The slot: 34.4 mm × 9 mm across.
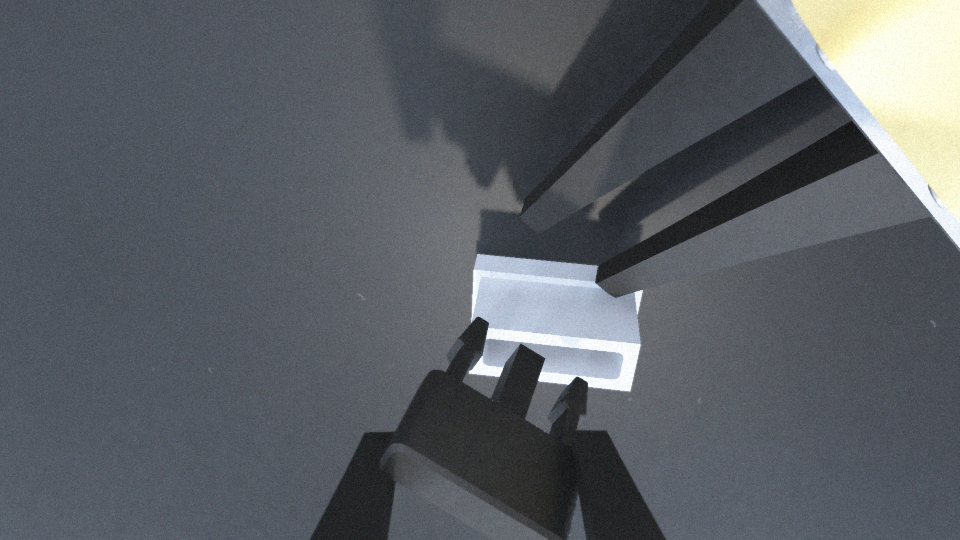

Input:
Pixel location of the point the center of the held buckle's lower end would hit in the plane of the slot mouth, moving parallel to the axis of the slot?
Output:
x=528, y=332

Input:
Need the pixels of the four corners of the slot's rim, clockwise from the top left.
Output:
x=483, y=337, x=624, y=353, x=619, y=380, x=481, y=365

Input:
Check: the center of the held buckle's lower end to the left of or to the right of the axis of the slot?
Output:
Left

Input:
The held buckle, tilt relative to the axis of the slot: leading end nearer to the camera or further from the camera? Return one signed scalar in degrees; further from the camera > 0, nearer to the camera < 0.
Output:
0

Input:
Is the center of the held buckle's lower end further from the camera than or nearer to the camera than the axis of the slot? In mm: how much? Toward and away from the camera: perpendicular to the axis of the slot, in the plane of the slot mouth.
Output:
Nearer, 7.8 mm

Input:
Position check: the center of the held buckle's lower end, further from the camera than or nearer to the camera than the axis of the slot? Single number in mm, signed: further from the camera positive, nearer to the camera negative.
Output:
-7.8

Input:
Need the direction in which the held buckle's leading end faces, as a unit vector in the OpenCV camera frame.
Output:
[0.30, -0.54, 0.79]

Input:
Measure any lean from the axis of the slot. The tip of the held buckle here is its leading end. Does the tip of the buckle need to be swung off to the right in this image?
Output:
No.

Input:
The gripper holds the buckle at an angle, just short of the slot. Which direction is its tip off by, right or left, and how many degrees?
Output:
Right, 10 degrees

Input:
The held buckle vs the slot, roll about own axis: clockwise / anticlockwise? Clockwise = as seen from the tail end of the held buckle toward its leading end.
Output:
Clockwise

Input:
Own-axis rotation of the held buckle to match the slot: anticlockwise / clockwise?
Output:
Anticlockwise

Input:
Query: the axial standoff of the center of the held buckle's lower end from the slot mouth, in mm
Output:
9.6 mm

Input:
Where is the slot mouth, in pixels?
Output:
x=551, y=359

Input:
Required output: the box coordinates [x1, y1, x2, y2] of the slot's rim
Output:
[481, 337, 624, 380]

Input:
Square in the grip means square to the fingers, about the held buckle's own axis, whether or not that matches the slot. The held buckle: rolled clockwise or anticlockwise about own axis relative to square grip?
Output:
Clockwise
